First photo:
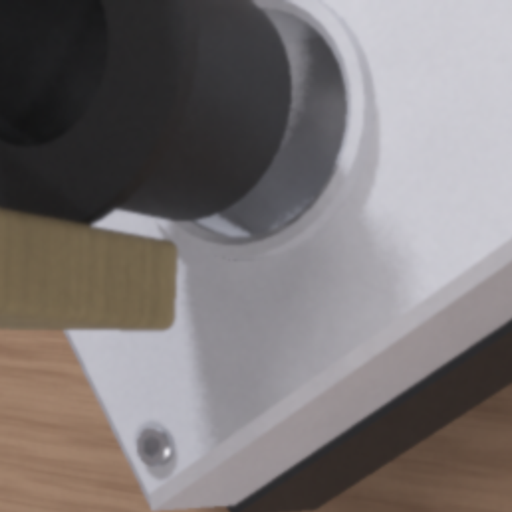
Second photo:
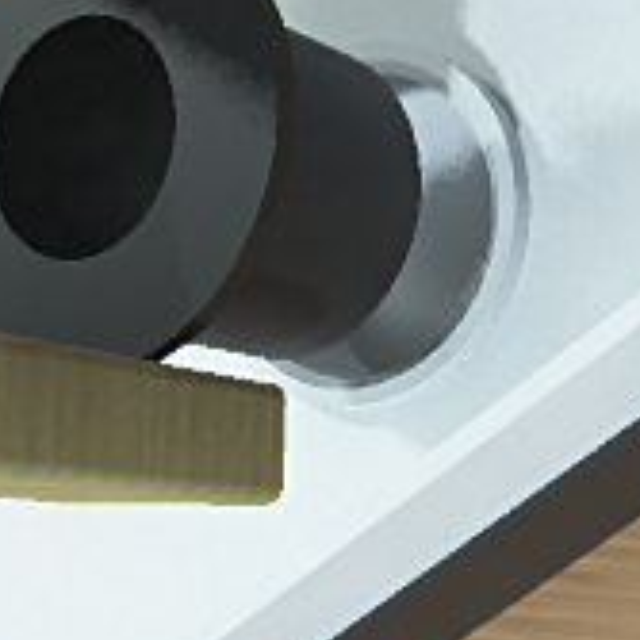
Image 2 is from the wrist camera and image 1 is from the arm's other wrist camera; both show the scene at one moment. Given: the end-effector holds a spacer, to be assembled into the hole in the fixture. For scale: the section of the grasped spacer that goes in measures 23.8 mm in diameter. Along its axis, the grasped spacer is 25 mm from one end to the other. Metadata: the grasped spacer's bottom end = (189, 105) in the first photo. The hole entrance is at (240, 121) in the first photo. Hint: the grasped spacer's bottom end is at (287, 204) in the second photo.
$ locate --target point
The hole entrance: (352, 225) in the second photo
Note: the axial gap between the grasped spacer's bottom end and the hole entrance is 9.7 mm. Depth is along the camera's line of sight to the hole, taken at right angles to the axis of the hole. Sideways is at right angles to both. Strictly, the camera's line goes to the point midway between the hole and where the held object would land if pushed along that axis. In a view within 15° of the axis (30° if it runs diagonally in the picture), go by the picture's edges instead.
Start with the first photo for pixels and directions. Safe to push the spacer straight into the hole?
Yes. It's lined up and straight, so push it straight in.
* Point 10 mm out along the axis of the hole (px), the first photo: (189, 105)
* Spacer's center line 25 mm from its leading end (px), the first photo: (36, 55)
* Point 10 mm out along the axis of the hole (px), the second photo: (283, 203)
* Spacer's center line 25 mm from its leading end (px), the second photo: (80, 138)
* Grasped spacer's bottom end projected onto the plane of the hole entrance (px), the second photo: (353, 226)
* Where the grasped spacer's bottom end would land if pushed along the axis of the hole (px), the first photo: (239, 121)
